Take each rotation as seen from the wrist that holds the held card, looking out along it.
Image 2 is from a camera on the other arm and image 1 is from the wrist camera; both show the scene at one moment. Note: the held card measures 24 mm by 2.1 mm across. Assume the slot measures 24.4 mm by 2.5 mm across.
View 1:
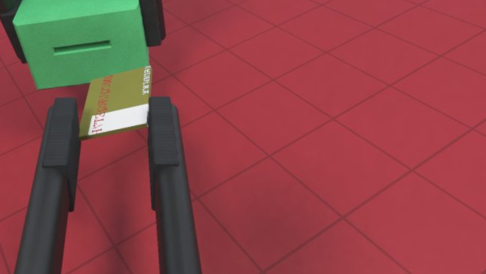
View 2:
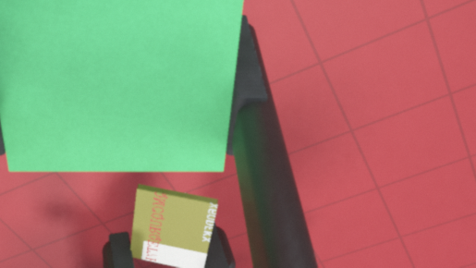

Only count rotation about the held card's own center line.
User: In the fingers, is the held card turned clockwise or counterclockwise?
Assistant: counterclockwise
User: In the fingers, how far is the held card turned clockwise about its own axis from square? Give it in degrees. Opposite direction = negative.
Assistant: -19
